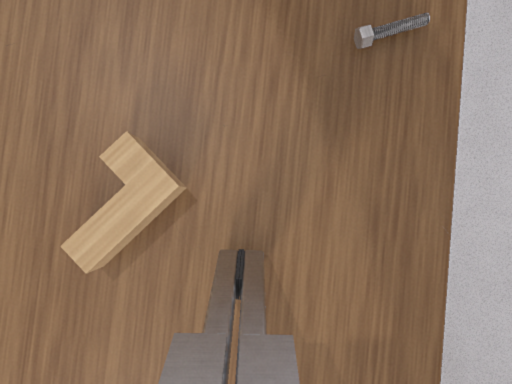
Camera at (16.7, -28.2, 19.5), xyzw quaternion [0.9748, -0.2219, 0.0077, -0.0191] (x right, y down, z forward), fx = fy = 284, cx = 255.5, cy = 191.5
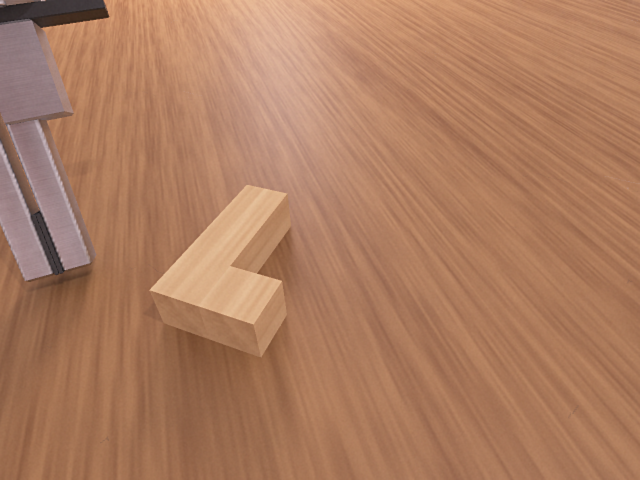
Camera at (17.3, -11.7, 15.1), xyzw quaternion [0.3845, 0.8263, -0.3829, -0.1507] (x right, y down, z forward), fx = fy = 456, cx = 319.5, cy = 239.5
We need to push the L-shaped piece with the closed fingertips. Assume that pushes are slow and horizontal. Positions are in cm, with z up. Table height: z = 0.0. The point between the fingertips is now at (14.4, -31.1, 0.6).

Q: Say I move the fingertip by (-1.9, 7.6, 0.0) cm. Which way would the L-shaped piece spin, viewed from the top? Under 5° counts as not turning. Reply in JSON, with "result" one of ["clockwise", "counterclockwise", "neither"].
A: {"result": "counterclockwise"}
